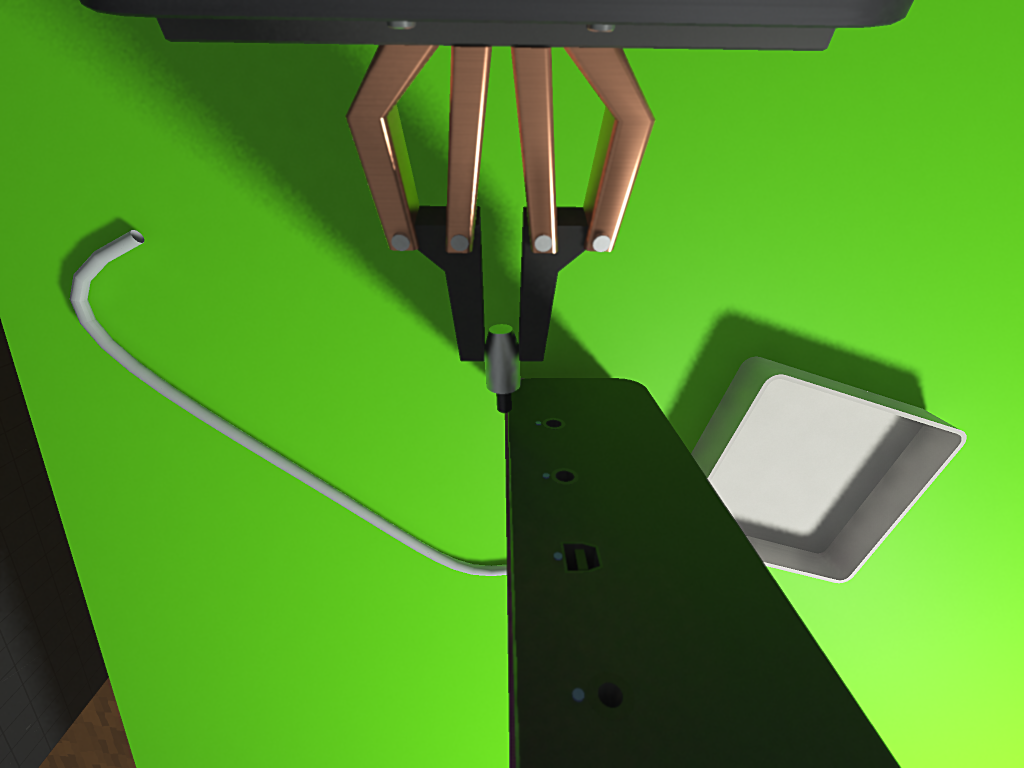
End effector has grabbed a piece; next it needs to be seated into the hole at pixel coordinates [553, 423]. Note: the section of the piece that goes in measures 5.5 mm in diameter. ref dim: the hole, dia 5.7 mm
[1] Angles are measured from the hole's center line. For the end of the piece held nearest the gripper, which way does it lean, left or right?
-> left
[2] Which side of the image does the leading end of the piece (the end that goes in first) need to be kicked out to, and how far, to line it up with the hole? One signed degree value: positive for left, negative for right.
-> 1.8°
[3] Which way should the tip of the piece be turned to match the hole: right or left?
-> Left
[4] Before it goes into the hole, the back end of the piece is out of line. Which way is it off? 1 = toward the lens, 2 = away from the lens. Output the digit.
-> 1
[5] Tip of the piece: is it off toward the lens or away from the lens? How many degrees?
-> Away from the lens, 6.7°
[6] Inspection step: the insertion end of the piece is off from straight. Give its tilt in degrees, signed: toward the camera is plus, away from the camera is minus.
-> -6.7°
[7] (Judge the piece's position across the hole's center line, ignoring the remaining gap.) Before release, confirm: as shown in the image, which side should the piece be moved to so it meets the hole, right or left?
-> Right
